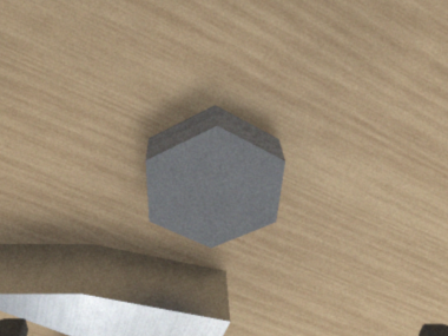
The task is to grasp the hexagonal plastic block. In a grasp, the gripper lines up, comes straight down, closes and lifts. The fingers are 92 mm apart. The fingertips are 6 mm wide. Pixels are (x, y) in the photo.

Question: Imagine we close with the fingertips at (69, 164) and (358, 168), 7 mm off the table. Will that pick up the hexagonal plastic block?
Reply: Yes.
